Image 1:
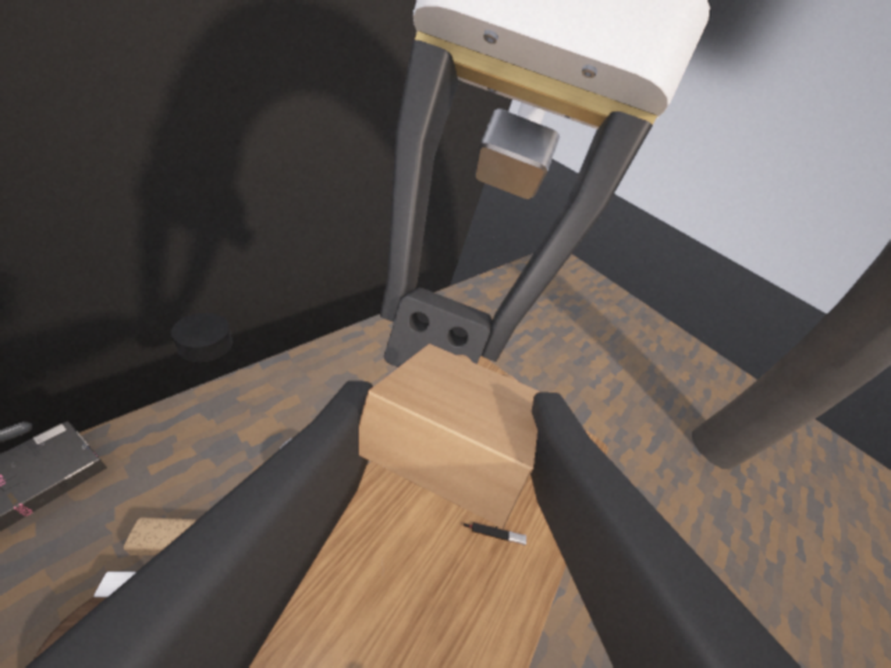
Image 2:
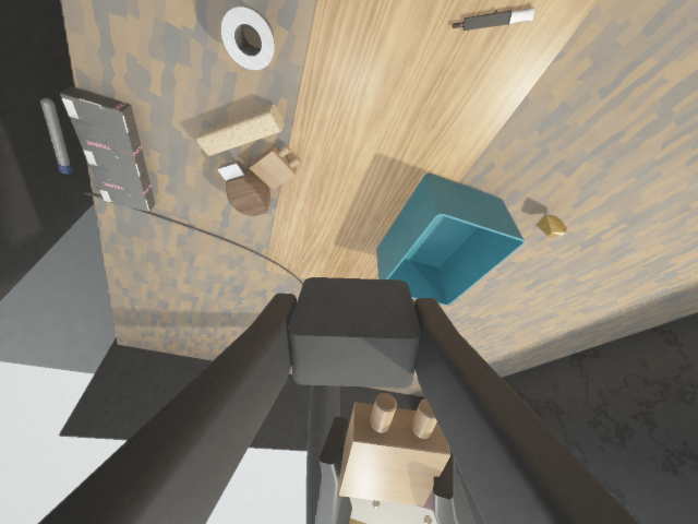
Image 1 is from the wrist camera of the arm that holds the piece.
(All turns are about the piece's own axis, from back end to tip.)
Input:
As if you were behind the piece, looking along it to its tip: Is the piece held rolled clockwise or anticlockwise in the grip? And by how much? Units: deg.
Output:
clockwise, 16°
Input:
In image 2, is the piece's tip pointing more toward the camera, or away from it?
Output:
toward
